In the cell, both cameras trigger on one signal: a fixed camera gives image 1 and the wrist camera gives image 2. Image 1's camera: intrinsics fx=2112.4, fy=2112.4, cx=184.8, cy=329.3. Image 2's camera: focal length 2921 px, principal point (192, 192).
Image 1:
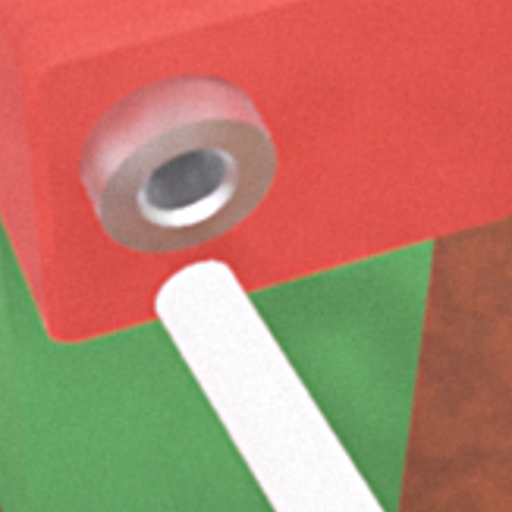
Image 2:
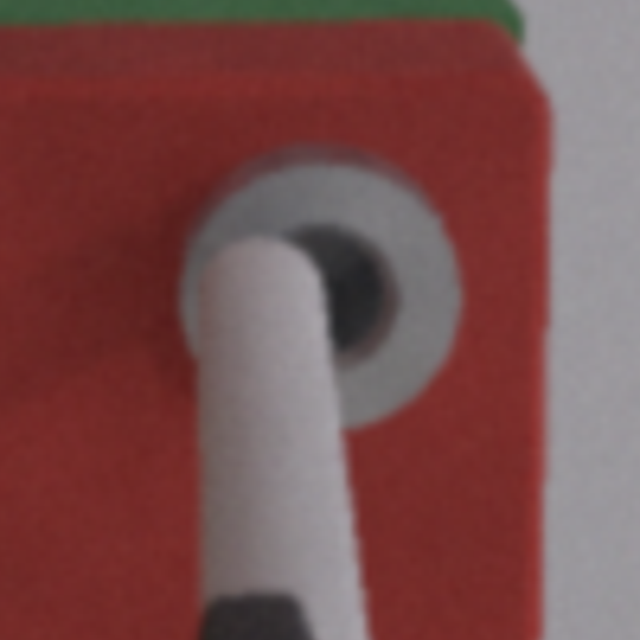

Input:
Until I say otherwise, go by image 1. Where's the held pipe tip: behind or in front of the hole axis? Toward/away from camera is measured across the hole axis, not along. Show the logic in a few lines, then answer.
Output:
Image 1: leading end at (193, 292), hole at (189, 187)
Image 2: leading end at (259, 296), hole at (321, 299)
Let g be the gap along the axis, d the offset away from image 1's camera, and s the offset to the right in image 1
s ≈ -5.0 mm
In image 1 it looks 11.6 mm out along the axis: 0.78 g + 0.62 d + 0.01 s = 11.6
In image 2 it looks -4.8 mm across the axis (right is positive): -1.0 d + 0.1 s = -4.8
Solving: g = 11.5 mm, d = 4.3 mm
So: behind
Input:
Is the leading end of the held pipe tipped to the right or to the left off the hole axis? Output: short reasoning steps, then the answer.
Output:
Leading end at (193, 292)
30 mm back along its center line: (309, 479)
If it were straight, that would be at (285, 487)
The difference has a component of 25.2 px to the right
At about 8.83 px/mm, that's 25.2 / 8.83 = 2.9 mm
Its back end leans asin(2.9 / 30) = 6° that way, so its leading end points to the left
So: left
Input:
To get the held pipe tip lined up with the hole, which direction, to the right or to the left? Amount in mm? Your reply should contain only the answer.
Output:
right, 5.0 mm
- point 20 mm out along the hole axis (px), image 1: (247, 308)
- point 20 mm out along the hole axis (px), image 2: (334, 371)
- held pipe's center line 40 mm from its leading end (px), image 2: (276, 520)
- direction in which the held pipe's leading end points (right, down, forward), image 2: [-0.01, -0.34, 0.94]
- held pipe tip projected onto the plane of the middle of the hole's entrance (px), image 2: (255, 258)
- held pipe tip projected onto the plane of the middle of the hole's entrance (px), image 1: (162, 224)
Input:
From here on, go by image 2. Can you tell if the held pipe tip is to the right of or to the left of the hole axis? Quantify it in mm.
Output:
left, 4.9 mm
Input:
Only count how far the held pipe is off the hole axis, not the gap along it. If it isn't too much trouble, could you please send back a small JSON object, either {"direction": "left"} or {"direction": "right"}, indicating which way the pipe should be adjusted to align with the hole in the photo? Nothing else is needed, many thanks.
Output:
{"direction": "right"}
